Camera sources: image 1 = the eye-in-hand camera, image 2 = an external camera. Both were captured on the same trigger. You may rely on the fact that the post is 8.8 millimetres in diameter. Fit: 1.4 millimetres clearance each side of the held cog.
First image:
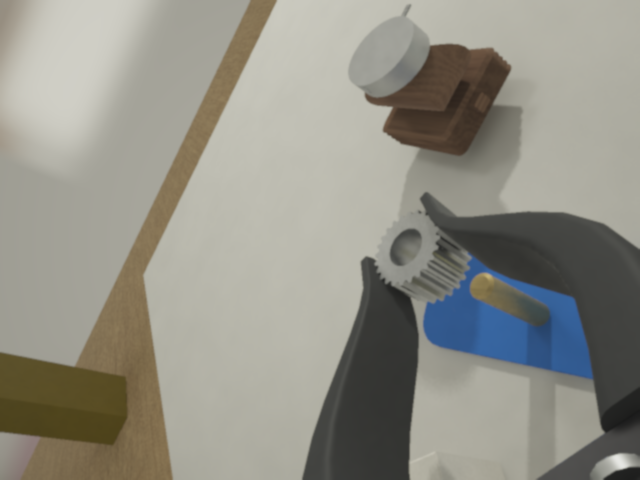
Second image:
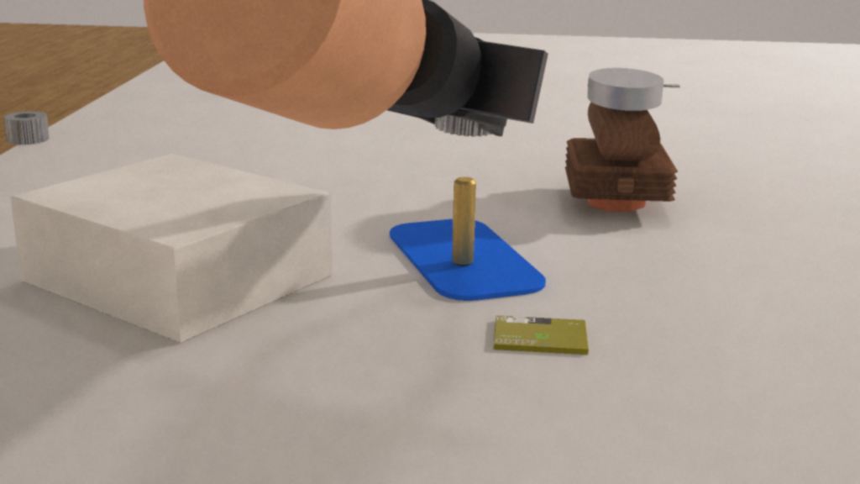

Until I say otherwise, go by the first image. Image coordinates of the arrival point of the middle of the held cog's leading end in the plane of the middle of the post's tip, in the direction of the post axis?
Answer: (477, 286)
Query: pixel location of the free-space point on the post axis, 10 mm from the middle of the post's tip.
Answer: (459, 275)
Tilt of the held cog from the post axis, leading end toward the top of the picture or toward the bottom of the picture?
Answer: Down
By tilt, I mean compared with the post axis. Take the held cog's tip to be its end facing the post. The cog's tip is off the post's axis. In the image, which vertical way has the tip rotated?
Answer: Down
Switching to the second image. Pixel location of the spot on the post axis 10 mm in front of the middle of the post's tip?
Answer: (465, 154)
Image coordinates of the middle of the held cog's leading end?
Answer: (464, 128)
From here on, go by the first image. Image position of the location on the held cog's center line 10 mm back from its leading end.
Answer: (414, 252)
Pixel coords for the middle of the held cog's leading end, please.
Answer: (436, 266)
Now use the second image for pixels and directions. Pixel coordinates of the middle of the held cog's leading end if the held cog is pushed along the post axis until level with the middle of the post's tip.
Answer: (463, 178)
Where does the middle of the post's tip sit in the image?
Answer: (465, 179)
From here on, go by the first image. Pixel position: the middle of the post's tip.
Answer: (479, 285)
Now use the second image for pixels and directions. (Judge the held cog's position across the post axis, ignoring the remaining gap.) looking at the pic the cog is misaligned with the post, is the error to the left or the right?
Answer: to the left
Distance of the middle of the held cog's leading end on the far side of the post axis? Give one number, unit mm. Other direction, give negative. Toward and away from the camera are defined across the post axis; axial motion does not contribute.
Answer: 0.4
